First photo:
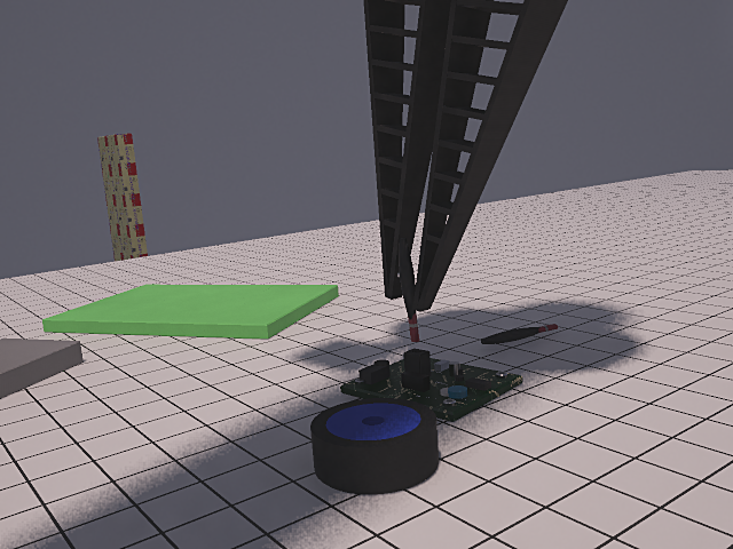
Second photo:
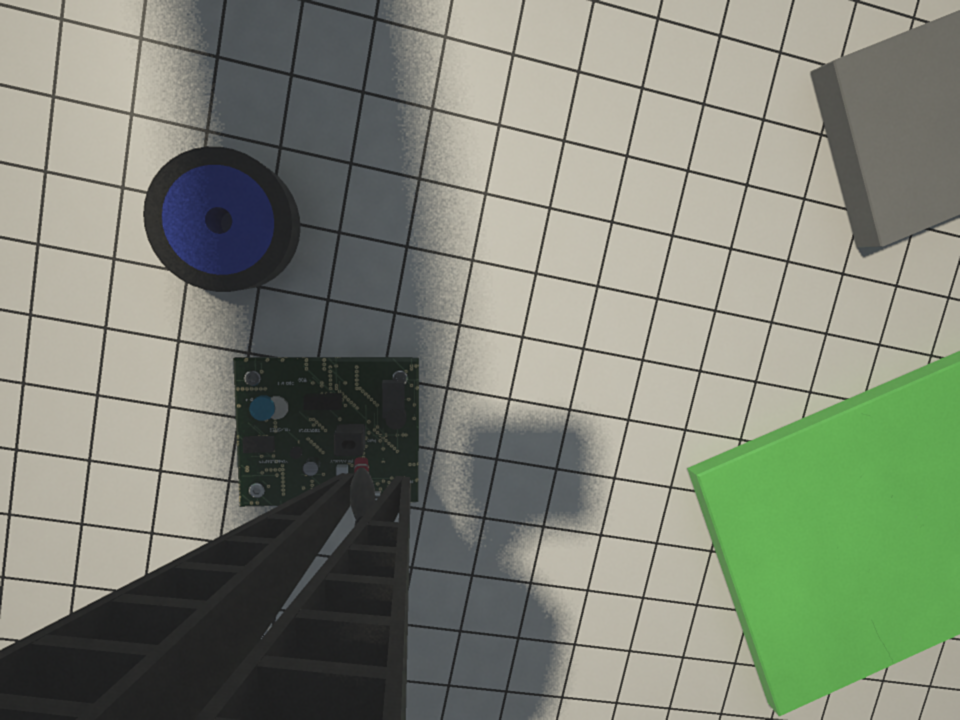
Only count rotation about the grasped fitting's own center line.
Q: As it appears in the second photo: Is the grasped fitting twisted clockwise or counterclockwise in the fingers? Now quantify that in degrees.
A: 0°
